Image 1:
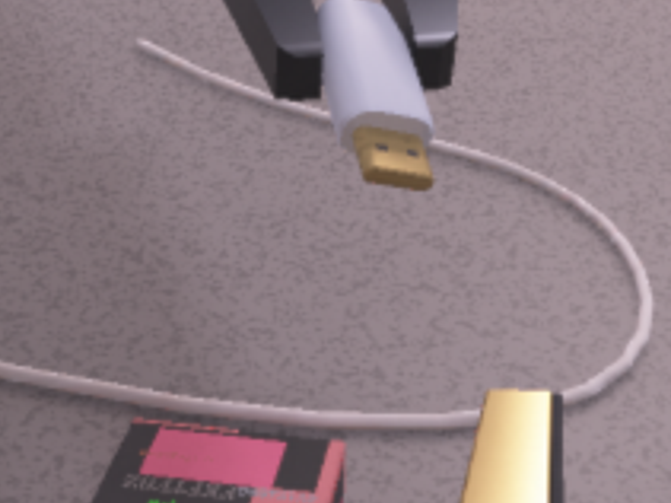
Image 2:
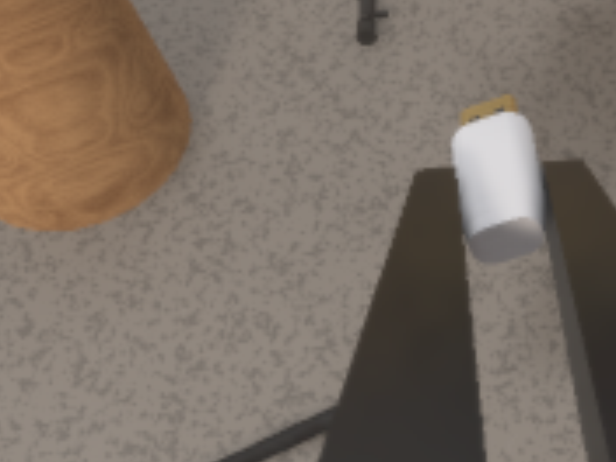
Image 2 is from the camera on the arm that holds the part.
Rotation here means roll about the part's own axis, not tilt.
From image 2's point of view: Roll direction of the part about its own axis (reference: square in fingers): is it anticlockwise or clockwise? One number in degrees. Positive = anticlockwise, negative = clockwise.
19

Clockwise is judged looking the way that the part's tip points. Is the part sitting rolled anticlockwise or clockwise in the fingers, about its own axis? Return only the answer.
anticlockwise

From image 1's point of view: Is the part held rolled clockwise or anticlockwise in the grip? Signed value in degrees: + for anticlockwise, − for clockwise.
-19

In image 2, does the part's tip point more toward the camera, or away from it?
away

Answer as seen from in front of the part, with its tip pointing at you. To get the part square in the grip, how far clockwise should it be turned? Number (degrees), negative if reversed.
-19
